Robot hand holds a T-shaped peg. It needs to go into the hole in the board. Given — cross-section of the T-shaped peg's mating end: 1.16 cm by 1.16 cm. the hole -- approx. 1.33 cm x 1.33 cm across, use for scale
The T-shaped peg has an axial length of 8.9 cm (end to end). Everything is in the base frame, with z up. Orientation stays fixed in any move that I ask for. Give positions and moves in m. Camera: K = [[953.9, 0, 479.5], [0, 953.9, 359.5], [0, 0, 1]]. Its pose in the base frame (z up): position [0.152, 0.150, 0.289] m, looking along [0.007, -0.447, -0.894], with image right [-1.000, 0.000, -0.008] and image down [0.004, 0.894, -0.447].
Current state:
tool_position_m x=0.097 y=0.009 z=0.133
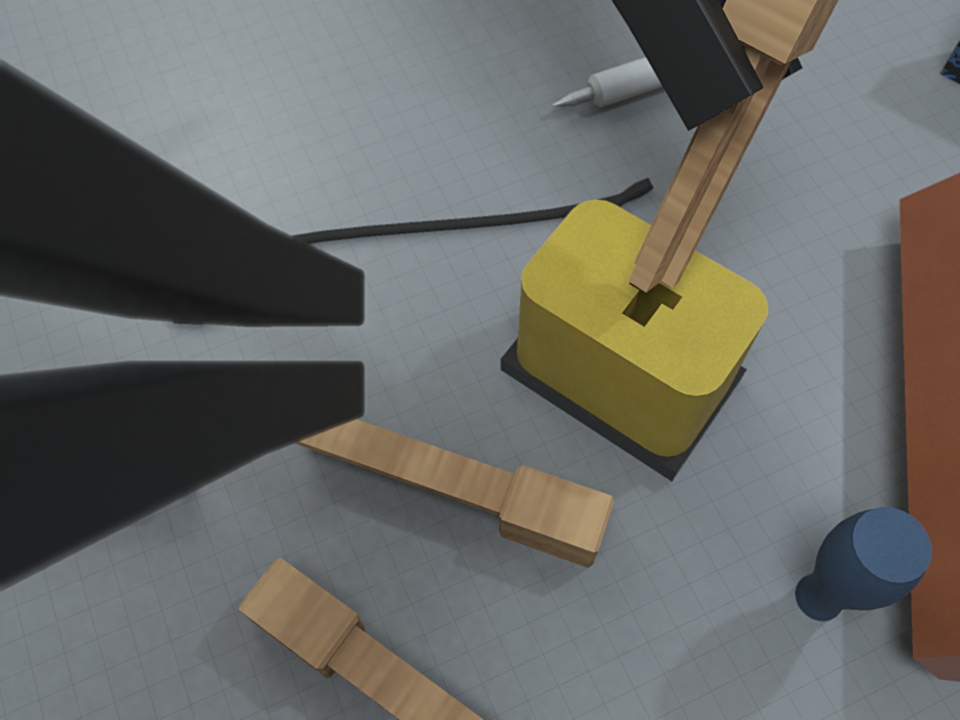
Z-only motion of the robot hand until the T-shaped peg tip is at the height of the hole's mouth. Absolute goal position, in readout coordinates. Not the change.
x=0.097 y=0.009 z=0.123
